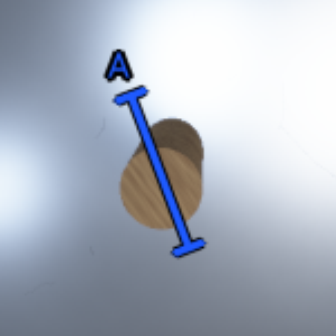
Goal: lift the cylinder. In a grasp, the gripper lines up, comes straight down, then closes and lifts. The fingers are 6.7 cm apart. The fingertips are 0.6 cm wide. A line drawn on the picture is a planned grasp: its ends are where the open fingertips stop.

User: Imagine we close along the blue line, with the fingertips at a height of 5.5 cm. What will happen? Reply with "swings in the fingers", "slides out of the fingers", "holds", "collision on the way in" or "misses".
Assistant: holds
